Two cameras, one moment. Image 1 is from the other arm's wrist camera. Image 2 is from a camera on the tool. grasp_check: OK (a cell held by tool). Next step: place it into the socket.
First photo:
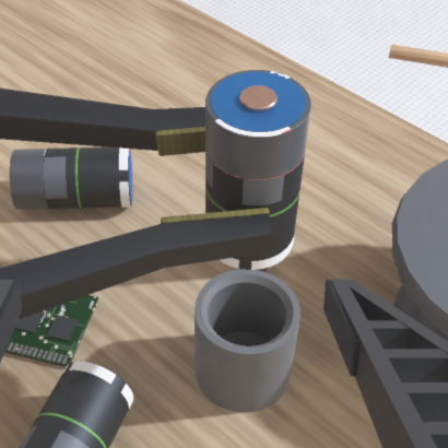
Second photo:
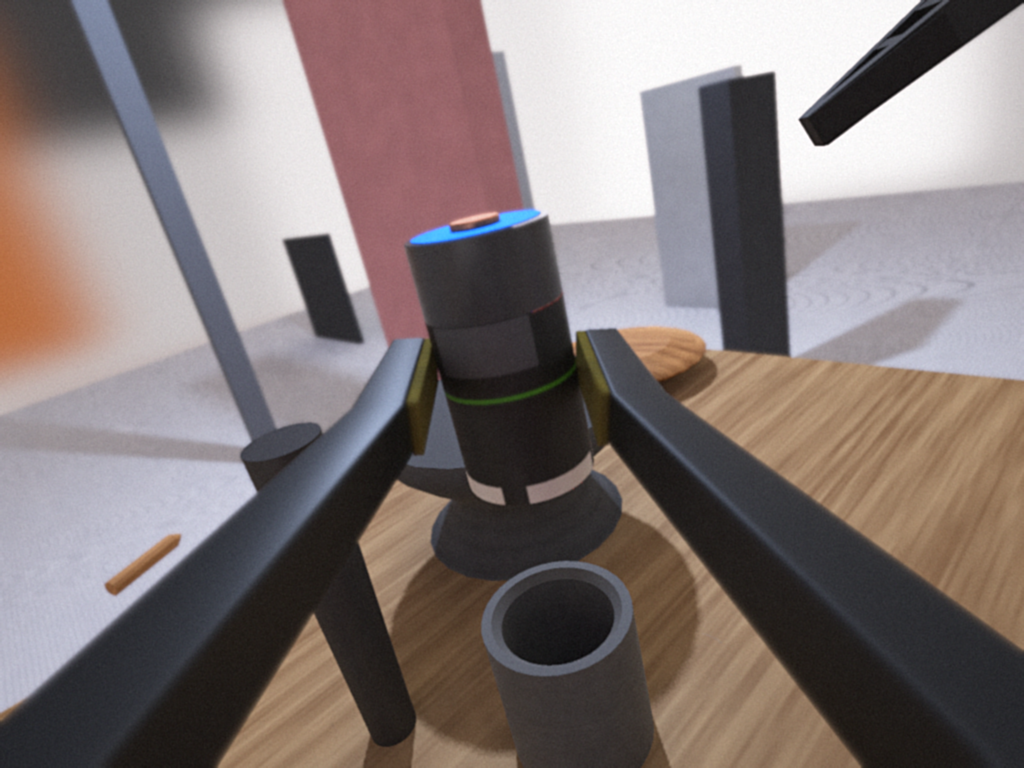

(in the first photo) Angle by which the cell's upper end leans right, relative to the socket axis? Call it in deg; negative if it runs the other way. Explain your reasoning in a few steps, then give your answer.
Tip at [249, 236]
50 mm back along its center line: [258, 100]
If it were straight, that would be at [259, 100]
The difference has a component of 1.2 px left
At about 4.08 px/mm, that's 1.2 / 4.08 = 0.3 mm
Its upper end leans asin(0.3 / 50) = 0° that way
Final answer: 0
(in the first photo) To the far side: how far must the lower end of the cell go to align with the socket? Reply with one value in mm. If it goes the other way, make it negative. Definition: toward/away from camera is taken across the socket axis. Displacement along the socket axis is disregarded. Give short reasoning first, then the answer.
The first photo: tip at [249, 236], socket at [247, 309]
The second photo: tip at [531, 469], socket at [555, 612]
Let g be the gap along the axis, d the offset away from the first photo's camera, and s the offset to the right in the first photo
s ≈ -1.3 mm
In the first photo it looks 21.4 mm out along the axis: 0.6 g + 0.8 d = 21.4
In the second photo it looks 2.0 mm across the axis (right is positive): -0.97 d + 0.25 s = 2.0
Solving: g = 38.9 mm, d = -2.4 mm
Final answer: 2.4
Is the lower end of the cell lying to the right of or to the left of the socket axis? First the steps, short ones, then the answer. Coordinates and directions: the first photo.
Tip at [249, 236], socket at [247, 309]
Gap along the axis ≈ 38.8 mm
Pushed straight in, it lands at [243, 315]
Its miss has a component of 3.8 px left
Scale that way ≈ 3.02 px/mm
Offset = 3.8 / 3.02 = 1.3 mm
Final answer: Left
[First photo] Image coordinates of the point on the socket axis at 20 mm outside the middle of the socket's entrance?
[250, 271]
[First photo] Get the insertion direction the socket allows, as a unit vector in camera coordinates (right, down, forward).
[0.01, 0.65, 0.76]
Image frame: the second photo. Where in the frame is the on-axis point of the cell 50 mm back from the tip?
[475, 225]
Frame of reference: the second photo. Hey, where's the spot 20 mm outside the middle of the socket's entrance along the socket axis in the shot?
[538, 541]
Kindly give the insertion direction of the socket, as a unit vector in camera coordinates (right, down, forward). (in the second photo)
[0.21, 0.91, 0.35]
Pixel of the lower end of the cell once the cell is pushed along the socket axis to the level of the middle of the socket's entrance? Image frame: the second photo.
[565, 615]
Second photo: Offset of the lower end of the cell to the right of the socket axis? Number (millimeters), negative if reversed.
2.0
